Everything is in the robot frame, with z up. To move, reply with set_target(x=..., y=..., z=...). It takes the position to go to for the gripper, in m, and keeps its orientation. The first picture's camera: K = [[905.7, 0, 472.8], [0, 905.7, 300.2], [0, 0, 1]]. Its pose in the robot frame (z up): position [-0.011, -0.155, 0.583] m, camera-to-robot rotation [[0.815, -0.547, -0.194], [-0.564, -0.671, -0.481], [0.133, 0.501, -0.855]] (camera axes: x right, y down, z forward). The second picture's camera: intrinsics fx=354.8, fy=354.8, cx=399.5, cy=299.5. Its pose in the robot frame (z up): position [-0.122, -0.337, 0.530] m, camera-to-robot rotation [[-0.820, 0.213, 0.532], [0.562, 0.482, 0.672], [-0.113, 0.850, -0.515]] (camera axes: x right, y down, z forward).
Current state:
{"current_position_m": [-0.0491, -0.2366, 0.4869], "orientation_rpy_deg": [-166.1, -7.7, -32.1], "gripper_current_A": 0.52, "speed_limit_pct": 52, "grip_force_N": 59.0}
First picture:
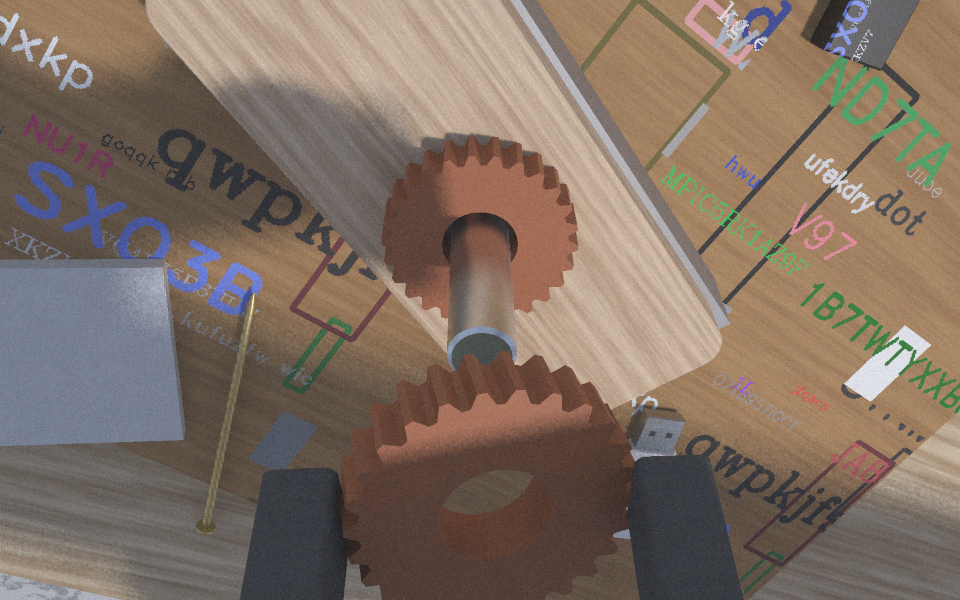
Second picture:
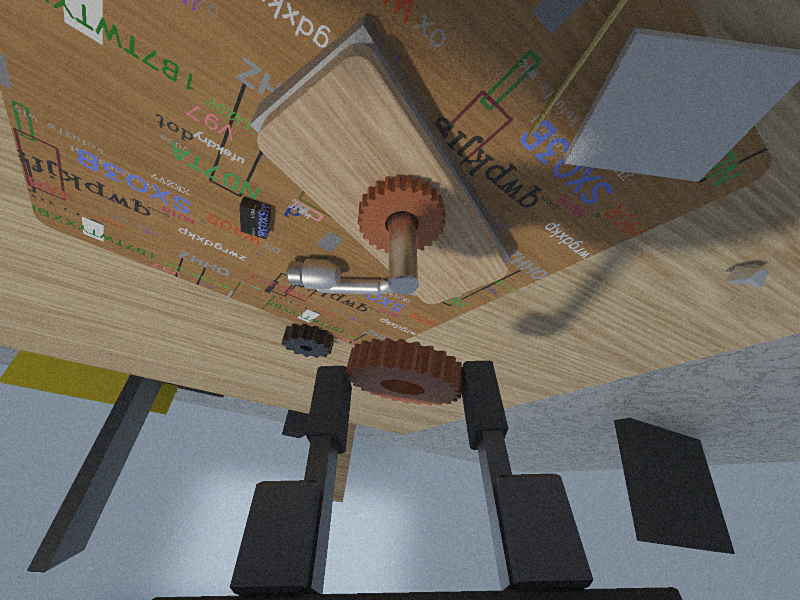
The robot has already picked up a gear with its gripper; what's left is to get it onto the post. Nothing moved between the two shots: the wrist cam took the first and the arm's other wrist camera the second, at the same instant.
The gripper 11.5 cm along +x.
set_target(x=0.0659, y=-0.2366, z=0.4869)
